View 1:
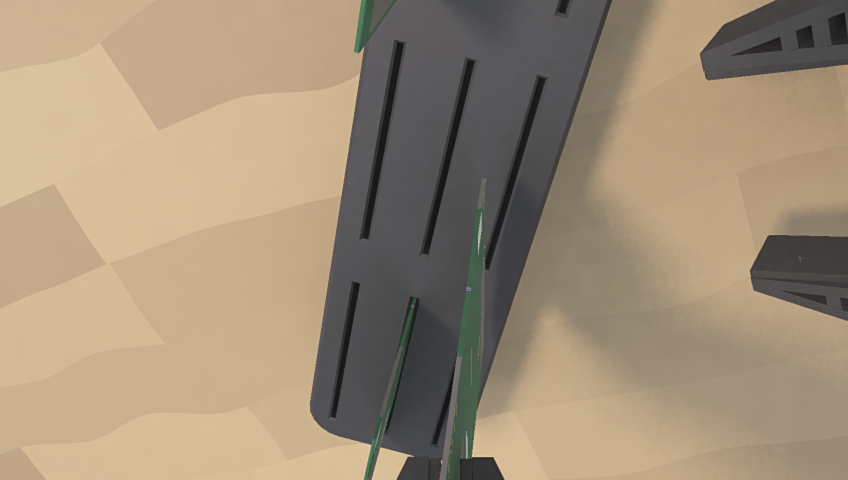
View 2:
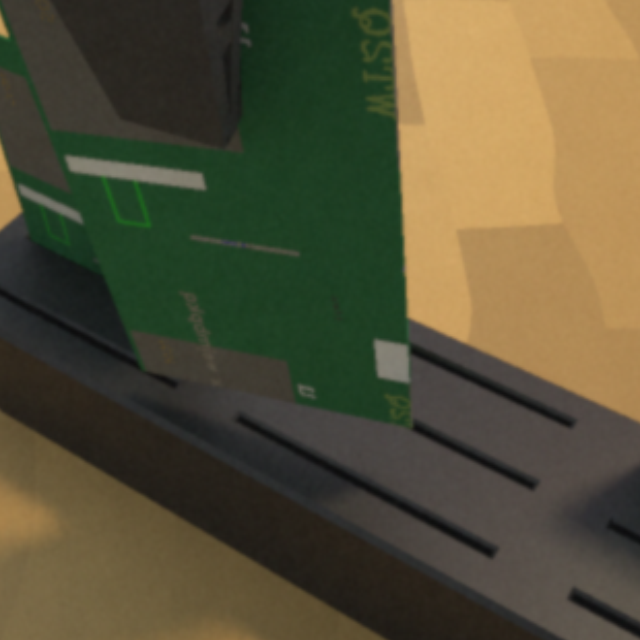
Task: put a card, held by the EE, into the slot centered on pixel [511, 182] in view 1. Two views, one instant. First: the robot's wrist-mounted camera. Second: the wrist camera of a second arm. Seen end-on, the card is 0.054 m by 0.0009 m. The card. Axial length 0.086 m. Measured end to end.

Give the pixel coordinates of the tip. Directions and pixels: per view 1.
(483, 267)

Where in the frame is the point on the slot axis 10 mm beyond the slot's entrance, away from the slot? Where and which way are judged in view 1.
(509, 202)

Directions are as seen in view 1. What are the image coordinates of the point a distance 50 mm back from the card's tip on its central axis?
(463, 432)

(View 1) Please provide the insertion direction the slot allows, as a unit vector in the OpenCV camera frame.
[0.16, -0.53, 0.83]

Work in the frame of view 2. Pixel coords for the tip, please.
(270, 396)

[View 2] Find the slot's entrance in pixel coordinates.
(357, 480)

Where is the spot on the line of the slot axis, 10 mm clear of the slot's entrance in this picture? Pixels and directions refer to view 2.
(360, 449)

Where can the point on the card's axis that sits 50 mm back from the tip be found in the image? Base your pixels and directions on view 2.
(217, 173)

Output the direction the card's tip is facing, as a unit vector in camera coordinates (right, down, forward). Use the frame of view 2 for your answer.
[0.15, 0.58, 0.80]

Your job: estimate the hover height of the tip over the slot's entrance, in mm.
9.3 mm

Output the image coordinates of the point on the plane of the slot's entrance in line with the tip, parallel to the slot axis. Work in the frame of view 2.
(272, 426)

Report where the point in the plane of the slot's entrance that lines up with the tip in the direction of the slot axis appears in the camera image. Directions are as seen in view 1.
(486, 247)

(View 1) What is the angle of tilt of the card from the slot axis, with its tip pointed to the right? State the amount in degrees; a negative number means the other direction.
-2

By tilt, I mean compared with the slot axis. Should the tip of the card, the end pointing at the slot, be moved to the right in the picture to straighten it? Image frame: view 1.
Yes

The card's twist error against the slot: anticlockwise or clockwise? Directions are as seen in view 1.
The twist error is anticlockwise.

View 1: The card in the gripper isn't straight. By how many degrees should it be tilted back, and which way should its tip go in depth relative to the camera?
7°, tip away from the camera

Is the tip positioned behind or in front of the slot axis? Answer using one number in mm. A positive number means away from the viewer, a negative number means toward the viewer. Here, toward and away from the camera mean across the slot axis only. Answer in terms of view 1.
19.8

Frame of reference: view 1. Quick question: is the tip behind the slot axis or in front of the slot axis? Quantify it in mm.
Behind, 19.8 mm
